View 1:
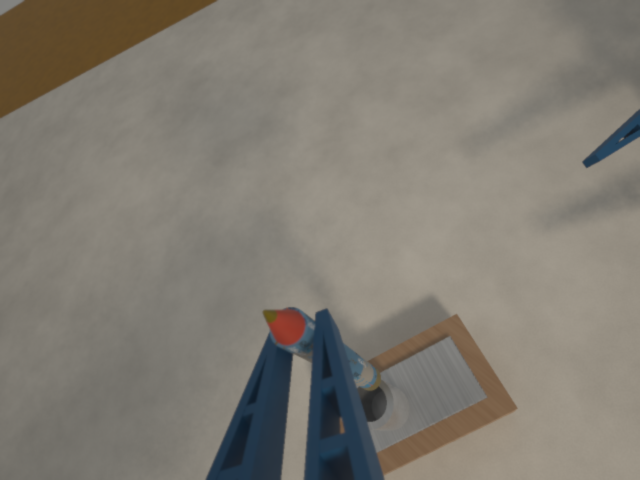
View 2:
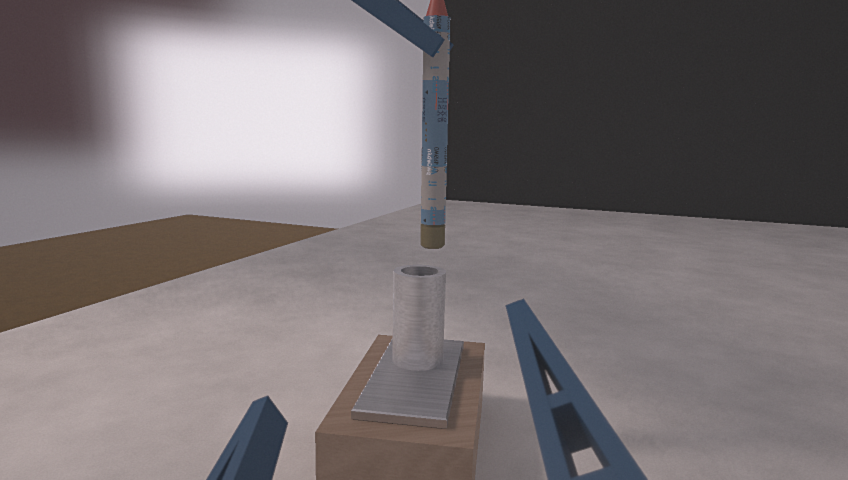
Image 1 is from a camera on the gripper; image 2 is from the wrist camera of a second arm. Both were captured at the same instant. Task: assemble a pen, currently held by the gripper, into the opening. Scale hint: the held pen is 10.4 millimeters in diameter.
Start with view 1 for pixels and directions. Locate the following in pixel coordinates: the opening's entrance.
[369, 402]

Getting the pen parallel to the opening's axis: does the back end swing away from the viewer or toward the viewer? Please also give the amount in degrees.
away, 2°

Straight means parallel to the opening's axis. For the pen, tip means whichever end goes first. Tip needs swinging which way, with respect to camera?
Toward the camera.

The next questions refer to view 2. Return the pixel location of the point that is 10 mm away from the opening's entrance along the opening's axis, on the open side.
[420, 248]

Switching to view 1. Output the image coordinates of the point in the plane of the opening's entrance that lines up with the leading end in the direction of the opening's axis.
[377, 381]

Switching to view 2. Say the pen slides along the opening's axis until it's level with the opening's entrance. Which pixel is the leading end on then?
[431, 276]

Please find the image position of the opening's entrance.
[419, 270]

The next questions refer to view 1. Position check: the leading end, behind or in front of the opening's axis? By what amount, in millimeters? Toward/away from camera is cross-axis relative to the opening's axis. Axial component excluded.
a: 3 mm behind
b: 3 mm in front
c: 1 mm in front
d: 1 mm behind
c

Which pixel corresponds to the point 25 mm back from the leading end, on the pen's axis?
[356, 369]

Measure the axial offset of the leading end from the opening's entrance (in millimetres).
13 mm

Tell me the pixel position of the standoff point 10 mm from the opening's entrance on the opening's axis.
[363, 400]

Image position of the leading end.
[370, 378]

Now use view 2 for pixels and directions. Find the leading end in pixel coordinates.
[432, 246]

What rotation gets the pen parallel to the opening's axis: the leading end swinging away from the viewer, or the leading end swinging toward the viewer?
toward
